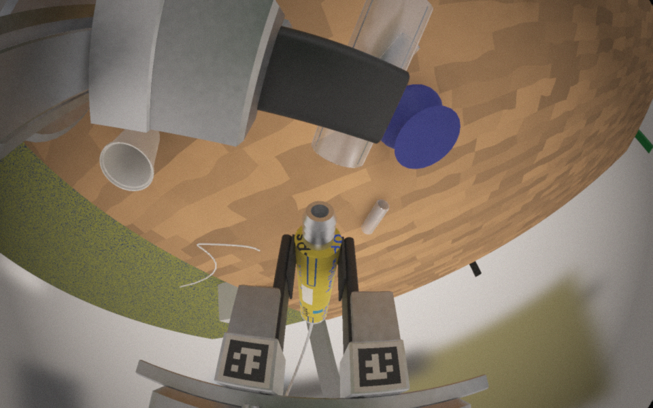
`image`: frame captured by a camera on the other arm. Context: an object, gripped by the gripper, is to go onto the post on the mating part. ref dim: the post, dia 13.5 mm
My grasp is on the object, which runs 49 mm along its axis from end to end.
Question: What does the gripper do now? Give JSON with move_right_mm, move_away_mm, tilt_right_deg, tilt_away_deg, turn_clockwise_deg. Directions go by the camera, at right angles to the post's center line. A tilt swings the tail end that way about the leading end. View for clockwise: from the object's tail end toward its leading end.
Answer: {"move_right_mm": -4.2, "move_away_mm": -0.1, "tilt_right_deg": -15, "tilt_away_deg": -10, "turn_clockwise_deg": 0}
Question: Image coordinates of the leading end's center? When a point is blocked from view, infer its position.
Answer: [337, 153]
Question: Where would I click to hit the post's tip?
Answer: [319, 210]
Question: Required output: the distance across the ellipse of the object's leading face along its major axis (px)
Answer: 56
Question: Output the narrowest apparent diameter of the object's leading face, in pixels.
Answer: 21
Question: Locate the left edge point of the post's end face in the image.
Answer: [305, 209]
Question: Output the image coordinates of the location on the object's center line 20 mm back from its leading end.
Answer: [363, 90]
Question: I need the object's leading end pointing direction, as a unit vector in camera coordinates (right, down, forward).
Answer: [-0.32, 0.76, 0.56]
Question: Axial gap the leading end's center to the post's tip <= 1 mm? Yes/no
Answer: No
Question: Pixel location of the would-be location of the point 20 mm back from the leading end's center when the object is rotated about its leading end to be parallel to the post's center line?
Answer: [344, 89]
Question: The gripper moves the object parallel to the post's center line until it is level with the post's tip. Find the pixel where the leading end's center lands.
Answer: [331, 211]
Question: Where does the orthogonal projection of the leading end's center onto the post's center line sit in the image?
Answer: [323, 151]
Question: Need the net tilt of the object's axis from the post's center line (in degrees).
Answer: 18
